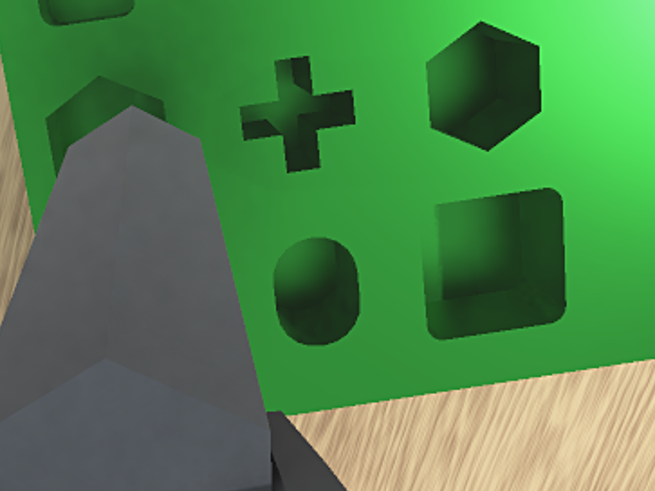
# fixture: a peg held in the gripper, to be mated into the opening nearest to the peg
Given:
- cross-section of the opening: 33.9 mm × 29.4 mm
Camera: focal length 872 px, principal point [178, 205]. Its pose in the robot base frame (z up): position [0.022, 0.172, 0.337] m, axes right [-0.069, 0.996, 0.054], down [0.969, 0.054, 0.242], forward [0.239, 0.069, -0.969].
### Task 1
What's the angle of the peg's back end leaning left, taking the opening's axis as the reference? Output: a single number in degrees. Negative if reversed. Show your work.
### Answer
Leading end at [136, 179]
50 mm back along its center line: [132, 268]
If it were straight, that would be at [139, 250]
The difference has a component of 7.6 px left
At about 6.64 px/mm, that's 7.6 / 6.64 = 1.1 mm
Its back end leans asin(1.1 / 50) = 1° that way, so its leading end points right
Answer: 1
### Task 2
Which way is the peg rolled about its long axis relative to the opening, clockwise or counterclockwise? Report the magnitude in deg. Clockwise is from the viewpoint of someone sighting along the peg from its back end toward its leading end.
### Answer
5° clockwise
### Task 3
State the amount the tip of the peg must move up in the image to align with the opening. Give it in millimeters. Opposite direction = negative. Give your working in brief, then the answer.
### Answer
Leading end at [136, 179], opening at [109, 143]
Gap along the axis ≈ 38.6 mm
Pushed straight in, it lands at [135, 146]
Its miss has a component of 3.1 px down in the image
Scale that way ≈ 3.97 px/mm
Offset = 3.1 / 3.97 = 0.8 mm
Answer: 0.8
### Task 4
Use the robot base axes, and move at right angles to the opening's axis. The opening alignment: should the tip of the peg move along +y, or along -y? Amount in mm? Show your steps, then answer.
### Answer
Move right ≈ -6.4 mm, along [-0.07, 1.00, 0.00]
Move down in the image ≈ -0.8 mm, along [1.00, 0.07, 0.00]
y: -6.4 × 1.0 + -0.8 × 0.07 = -6.5 mm
Answer: 6.5 mm -y
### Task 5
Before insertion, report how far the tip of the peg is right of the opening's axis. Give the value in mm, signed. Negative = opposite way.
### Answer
6.4
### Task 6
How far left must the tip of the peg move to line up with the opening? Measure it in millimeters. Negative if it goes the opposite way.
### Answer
6.4
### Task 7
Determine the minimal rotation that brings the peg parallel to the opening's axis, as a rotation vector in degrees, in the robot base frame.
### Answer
[-1, -3, 0]
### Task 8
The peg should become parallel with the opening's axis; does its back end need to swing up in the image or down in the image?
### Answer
Up
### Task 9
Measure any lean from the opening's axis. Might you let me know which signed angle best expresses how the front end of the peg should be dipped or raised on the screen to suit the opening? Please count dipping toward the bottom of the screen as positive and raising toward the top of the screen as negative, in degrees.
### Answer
+3°
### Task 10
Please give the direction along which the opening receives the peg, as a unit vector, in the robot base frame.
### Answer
[0.00, 0.00, -1.00]
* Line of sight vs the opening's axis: 10°
